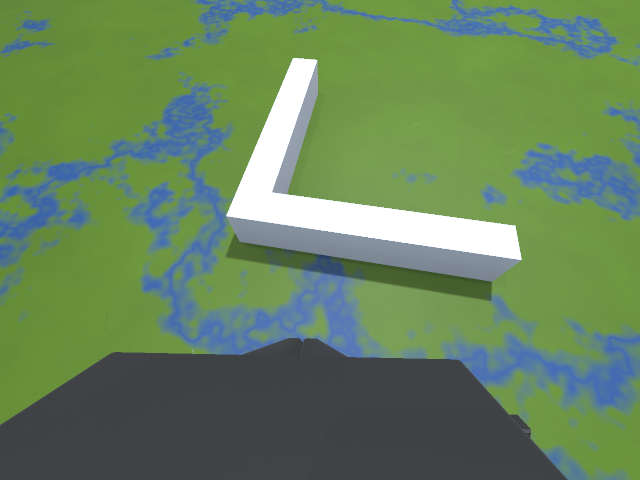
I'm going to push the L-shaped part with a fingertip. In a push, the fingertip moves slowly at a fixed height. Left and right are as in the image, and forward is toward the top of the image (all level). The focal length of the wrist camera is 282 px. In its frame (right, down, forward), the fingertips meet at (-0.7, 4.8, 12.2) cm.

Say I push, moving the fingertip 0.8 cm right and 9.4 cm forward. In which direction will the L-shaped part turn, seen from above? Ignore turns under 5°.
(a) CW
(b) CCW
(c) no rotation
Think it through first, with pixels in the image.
The push goes from (302, 351) to (320, 183).
In the image, it goes mostly up.
The center of mass is at (322, 178).
The push's line passes through the center of mass.
Pushing up, through the center of mass, slides it with almost no turn.
Answer: c
